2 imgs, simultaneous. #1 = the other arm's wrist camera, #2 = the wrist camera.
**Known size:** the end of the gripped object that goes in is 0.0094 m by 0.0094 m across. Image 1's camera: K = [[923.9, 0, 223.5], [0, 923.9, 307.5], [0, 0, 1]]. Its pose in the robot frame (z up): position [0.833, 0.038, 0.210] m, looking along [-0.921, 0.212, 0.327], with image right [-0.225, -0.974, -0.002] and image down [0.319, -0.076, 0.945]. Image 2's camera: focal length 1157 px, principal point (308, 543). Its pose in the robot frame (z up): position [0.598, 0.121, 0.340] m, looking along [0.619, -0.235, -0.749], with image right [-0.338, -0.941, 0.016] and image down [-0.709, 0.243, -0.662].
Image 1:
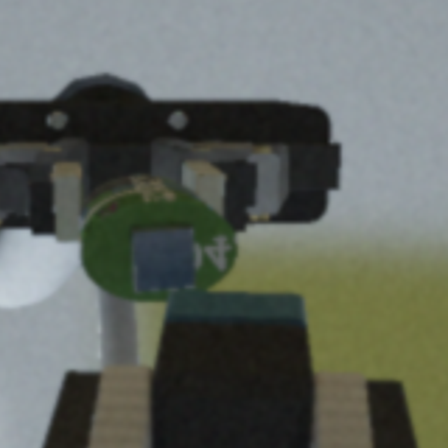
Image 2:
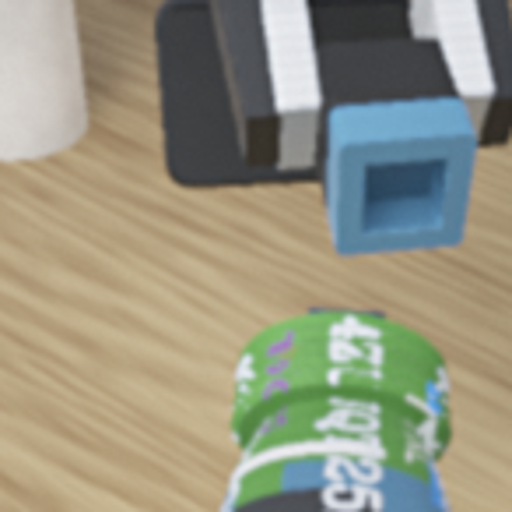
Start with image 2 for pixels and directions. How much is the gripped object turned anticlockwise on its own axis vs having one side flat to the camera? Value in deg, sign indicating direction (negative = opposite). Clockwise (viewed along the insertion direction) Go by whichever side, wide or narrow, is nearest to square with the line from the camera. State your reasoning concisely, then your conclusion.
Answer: Across its tip, its midline runs from (308, 338) to (380, 343)
Square to the camera, that would run from (308, 339) to (380, 341)
So it's rolled about 2° clockwise
=> -2

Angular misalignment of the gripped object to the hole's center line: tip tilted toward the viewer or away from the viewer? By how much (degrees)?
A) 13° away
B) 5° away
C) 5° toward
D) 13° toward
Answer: A

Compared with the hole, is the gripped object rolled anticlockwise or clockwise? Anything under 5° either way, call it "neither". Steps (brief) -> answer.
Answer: Across its tip, its midline runs from (308, 338) to (380, 343)
Matched to the hole, that would run from (308, 339) to (380, 341)
So it's rolled about 3° clockwise
=> neither

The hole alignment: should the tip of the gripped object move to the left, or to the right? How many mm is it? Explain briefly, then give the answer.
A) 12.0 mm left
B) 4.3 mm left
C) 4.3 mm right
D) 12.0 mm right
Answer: Tip at (344, 340), hole at (404, 197)
Gap along the axis ≈ 20.1 mm
Pushed straight in, it lands at (320, 234)
Its miss has a component of 90.7 px to the left
Scale that way ≈ 7.57 px/mm
Offset = 90.7 / 7.57 = 12.0 mm
=> D

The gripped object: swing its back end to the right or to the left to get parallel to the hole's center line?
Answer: Right

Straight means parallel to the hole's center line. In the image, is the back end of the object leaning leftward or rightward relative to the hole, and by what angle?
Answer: Leftward, 8°

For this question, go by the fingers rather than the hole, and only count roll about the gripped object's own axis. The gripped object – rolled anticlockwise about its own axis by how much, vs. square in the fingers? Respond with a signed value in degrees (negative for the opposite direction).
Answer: -3

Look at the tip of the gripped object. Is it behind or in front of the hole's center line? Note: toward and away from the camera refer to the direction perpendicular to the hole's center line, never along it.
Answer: Behind
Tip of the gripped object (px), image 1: (164, 260)
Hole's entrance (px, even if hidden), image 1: (234, 352)
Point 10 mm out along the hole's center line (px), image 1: (235, 320)
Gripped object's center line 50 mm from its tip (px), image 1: (140, 211)
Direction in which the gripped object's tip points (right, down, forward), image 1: [0.16, 0.25, -0.96]
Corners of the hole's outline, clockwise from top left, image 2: (366, 166), (448, 159), (439, 227), (362, 233)
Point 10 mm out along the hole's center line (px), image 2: (419, 248)
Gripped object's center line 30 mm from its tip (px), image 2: (338, 502)
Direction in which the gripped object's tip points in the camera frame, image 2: [0.04, -0.69, 0.72]
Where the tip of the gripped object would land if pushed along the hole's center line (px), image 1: (151, 317)

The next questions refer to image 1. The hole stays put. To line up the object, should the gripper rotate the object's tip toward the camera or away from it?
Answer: Rotate the tip 12° away from the camera.
